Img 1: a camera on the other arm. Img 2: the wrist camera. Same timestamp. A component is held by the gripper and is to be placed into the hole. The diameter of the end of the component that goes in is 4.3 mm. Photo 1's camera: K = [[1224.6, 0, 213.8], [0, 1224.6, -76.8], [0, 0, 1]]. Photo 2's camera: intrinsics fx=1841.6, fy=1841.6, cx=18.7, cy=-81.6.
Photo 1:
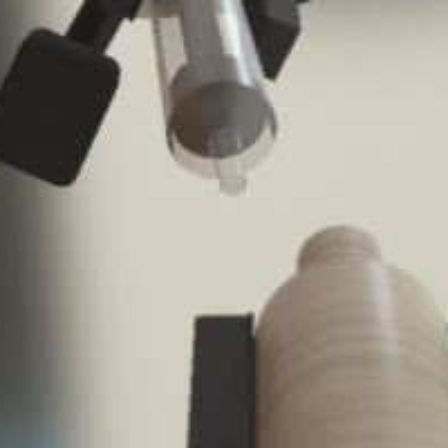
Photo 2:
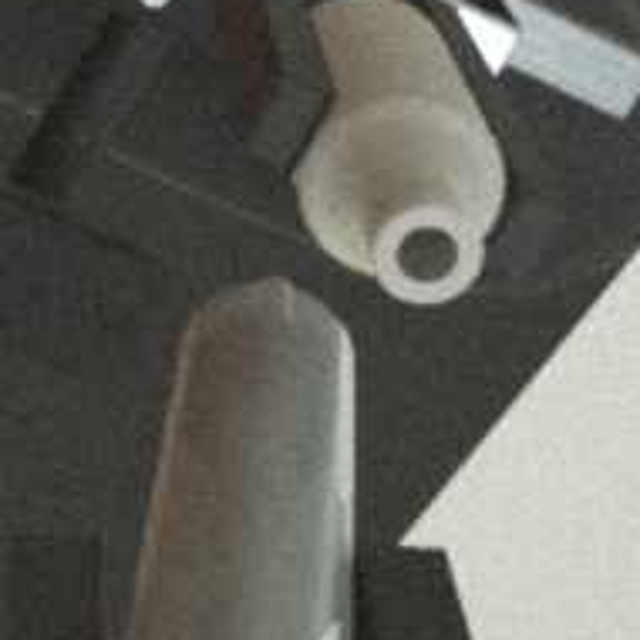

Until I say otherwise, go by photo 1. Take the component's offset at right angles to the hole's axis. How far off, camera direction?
9.2 mm too close to the camera.
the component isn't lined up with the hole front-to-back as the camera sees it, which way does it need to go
back, away from the camera
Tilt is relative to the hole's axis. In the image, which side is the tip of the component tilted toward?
Right
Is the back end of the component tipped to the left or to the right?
left
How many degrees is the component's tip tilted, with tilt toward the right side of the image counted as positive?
6.9°
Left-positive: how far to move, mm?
-13.3 mm
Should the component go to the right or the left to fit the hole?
It should go to the right.
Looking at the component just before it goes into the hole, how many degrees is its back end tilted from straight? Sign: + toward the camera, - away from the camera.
+3.7°
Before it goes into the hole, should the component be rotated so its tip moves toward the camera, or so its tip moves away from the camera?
It should be rotated so its tip moves toward the camera.
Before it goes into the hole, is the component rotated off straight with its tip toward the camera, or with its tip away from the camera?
It's rotated with its tip away from the camera.
